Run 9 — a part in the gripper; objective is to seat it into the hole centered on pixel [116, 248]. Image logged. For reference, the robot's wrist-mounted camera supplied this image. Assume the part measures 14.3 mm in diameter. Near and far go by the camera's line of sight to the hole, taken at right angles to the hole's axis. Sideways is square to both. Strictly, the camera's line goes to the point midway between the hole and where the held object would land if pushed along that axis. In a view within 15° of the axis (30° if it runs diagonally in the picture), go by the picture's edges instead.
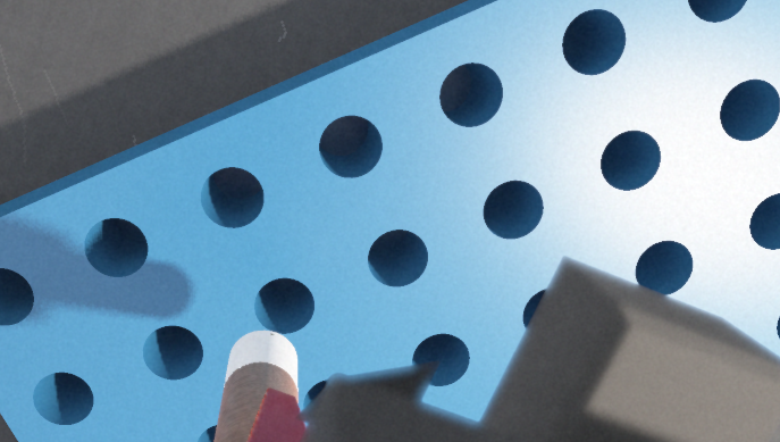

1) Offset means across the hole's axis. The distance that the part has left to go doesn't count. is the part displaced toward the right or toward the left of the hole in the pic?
toward the right

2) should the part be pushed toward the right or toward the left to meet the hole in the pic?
toward the left

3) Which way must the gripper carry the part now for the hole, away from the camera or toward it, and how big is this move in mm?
Toward the camera, 2.3 mm.

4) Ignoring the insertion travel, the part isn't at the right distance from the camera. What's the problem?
It's too far from the camera.
